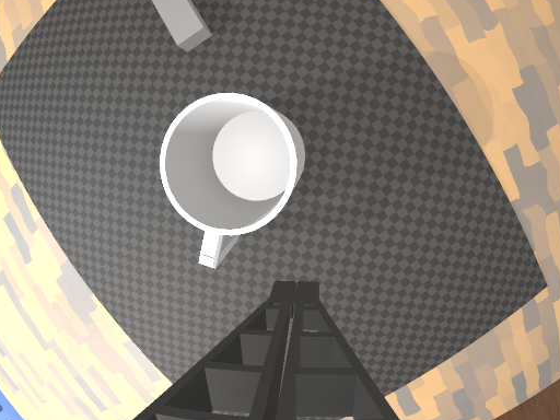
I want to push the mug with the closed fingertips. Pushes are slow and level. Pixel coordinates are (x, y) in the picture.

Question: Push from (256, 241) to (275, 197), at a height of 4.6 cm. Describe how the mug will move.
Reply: It slides, and turns counterclockwise by about 15° (seen from above).
